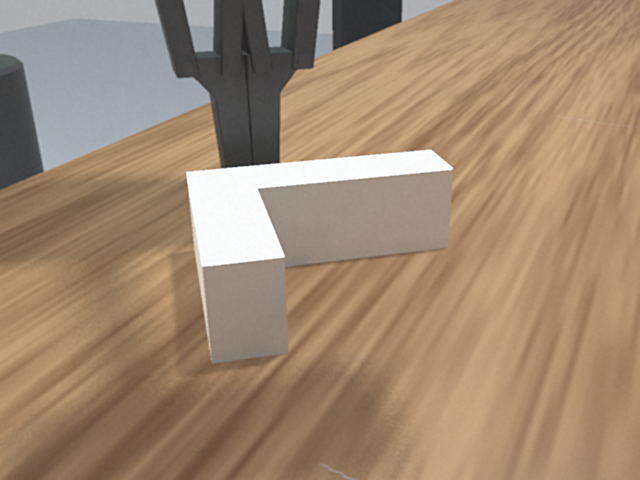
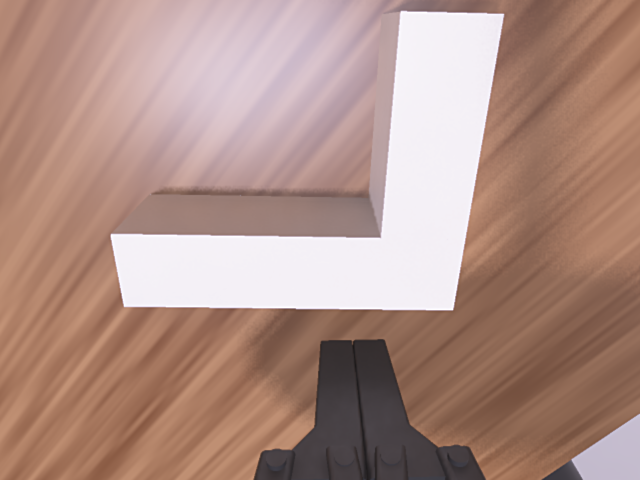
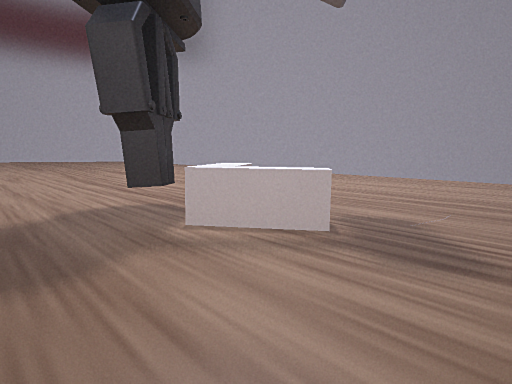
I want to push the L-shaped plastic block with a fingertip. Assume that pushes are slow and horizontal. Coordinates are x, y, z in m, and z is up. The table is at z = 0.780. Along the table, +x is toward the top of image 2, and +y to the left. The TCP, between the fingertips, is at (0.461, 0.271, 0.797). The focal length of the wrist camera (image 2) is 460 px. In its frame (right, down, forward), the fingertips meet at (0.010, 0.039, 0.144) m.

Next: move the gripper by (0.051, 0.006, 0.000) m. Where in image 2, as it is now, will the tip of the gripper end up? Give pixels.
(333, 213)

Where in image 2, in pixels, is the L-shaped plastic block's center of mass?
(336, 206)

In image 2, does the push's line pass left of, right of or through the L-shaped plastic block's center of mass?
Through it

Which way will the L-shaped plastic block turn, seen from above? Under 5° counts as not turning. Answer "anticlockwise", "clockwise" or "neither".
neither

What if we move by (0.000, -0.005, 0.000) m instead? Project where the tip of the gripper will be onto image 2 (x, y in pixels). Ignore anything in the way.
(369, 364)

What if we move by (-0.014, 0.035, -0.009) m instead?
(246, 380)

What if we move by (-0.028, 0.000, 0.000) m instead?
(349, 430)

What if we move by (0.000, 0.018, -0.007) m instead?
(296, 349)

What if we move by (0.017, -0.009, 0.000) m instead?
(385, 320)

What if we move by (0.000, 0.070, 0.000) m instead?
(126, 366)
